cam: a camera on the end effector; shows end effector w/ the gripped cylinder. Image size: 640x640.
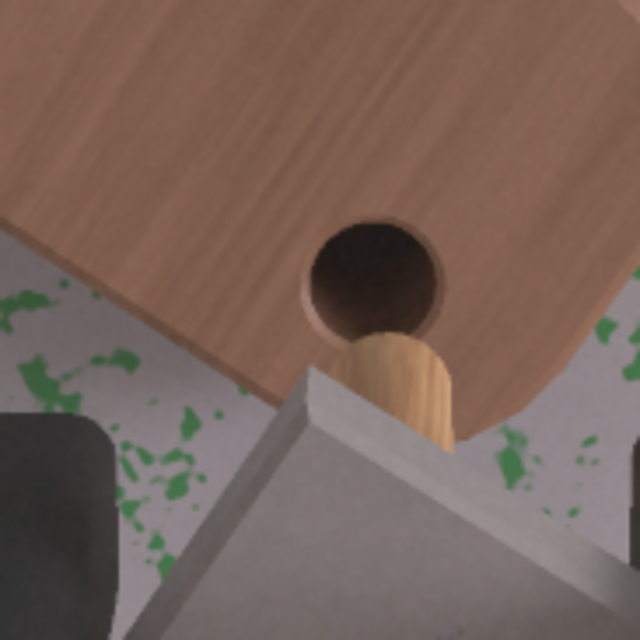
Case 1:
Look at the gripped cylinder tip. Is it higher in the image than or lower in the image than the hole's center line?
Higher
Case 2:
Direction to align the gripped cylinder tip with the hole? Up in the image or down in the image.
Down
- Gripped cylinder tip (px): [388, 393]
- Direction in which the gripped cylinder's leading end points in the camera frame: [0.02, -0.33, 0.94]
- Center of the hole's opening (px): [373, 286]
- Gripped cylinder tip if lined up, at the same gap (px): [390, 423]
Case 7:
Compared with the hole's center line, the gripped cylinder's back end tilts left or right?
Left
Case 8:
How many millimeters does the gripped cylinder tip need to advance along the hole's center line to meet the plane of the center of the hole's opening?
Hard to tell from nearly end-on: about 12 to 33 mm. A side view would help.
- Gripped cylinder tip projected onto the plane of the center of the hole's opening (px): [371, 259]
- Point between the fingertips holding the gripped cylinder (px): [374, 513]
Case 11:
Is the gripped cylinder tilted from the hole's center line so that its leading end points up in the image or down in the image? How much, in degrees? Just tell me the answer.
Up, 3°
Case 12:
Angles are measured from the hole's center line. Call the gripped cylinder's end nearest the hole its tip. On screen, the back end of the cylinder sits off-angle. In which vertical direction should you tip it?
Up
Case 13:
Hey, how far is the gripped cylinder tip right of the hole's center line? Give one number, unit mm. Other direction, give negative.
-0.1
